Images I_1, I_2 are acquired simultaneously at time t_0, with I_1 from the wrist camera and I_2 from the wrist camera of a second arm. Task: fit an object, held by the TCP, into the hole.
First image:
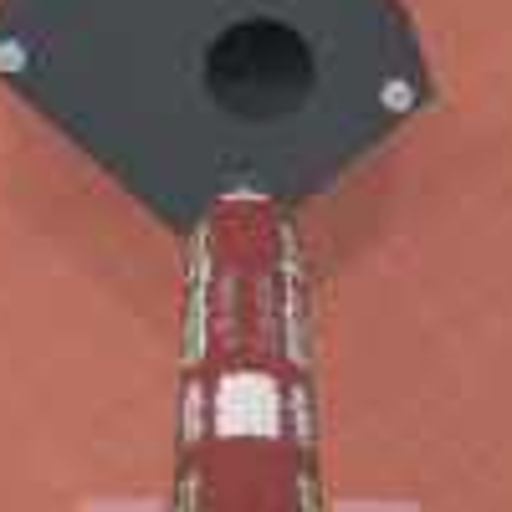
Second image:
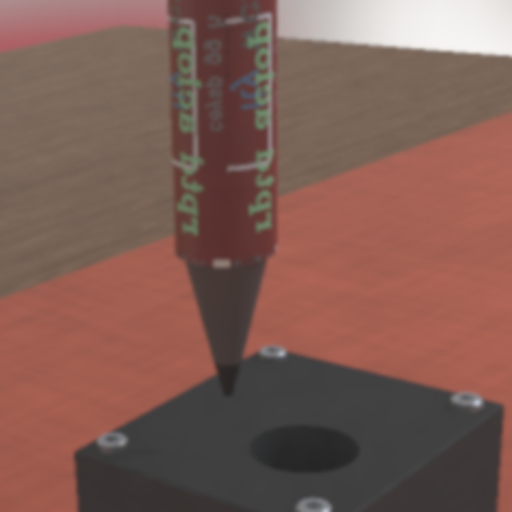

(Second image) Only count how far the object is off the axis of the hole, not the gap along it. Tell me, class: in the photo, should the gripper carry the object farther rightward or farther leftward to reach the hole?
It should carry it farther rightward.

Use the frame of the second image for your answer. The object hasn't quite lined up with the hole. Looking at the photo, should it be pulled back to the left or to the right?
It should be pulled back to the right.
